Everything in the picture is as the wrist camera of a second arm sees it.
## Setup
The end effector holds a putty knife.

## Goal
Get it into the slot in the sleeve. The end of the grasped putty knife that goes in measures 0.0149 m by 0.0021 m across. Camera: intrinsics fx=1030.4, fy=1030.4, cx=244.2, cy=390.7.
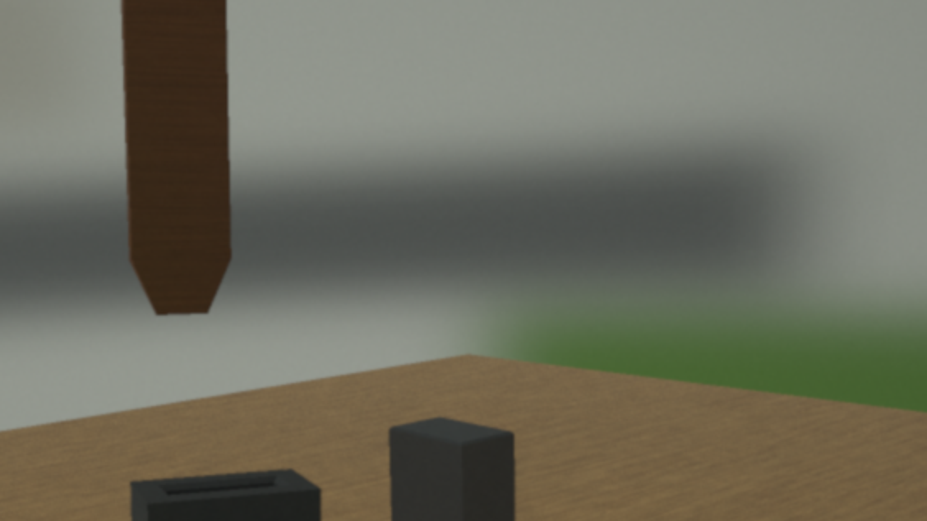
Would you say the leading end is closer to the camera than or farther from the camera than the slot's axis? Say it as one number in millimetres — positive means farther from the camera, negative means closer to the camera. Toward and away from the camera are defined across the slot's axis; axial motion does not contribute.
-1
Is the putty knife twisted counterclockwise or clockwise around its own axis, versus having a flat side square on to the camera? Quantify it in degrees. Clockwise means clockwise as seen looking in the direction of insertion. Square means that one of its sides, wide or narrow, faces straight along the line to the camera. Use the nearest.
14° counterclockwise
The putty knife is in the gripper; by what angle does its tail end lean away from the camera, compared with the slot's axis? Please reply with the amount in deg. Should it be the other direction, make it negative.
+2
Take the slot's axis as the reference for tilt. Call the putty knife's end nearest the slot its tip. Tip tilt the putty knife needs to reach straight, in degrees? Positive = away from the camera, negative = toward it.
+2°
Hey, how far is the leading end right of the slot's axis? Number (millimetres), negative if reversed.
-6
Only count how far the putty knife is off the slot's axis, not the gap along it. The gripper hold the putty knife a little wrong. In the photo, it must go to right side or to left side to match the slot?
Right side
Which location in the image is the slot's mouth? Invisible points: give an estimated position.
(224, 485)
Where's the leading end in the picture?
(182, 314)
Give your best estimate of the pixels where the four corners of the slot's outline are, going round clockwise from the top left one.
(164, 485), (273, 477), (283, 484), (171, 493)
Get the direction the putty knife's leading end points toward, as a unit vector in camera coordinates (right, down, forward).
[0.02, 0.99, 0.13]
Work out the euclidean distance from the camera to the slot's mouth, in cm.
15.8 cm
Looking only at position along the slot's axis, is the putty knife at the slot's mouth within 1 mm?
no
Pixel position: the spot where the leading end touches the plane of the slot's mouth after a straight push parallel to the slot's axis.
(185, 487)
